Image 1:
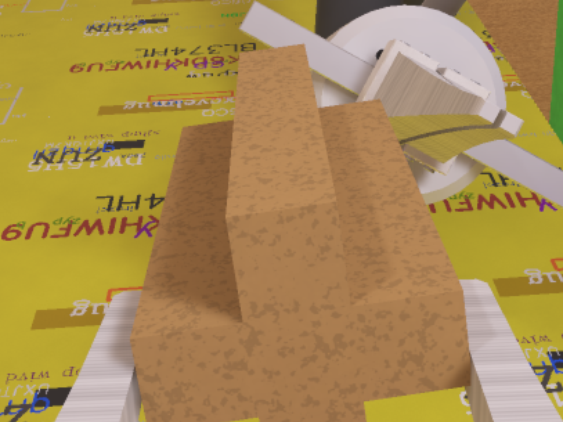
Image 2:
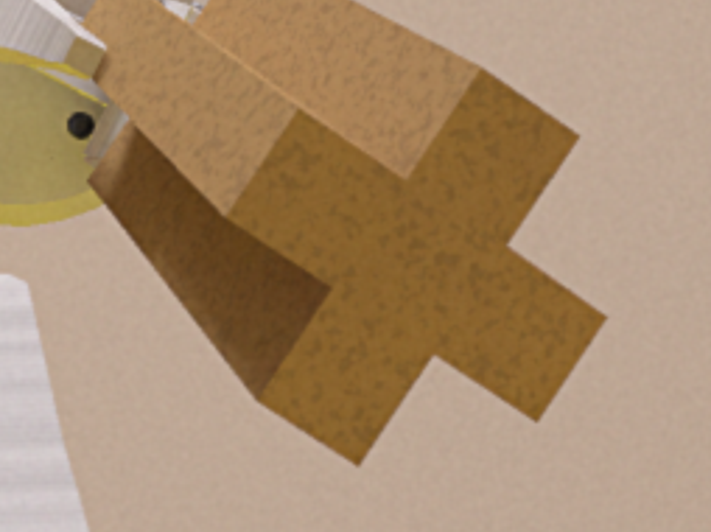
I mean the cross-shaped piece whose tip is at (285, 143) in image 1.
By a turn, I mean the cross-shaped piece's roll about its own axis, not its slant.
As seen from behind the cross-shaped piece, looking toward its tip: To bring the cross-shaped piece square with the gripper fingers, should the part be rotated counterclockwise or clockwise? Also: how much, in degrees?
clockwise, 6°

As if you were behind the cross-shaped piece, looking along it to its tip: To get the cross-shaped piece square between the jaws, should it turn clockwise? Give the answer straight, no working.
yes
